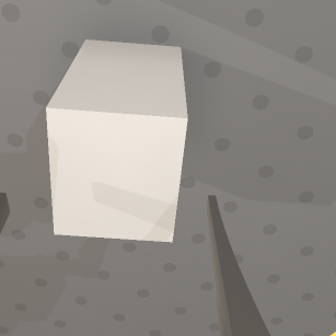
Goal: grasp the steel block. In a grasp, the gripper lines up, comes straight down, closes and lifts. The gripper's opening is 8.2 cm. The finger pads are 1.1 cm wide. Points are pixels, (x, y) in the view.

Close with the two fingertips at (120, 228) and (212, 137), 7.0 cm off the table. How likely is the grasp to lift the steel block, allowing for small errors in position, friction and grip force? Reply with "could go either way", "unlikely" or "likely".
unlikely
